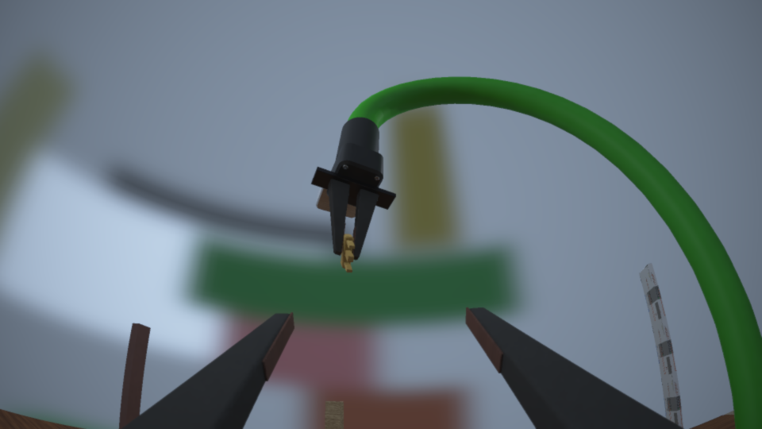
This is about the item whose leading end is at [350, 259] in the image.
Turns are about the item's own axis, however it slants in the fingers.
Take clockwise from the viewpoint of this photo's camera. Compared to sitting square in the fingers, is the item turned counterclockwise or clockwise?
Counterclockwise
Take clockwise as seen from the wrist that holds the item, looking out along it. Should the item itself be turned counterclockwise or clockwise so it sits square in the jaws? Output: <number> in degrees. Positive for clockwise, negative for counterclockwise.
-12
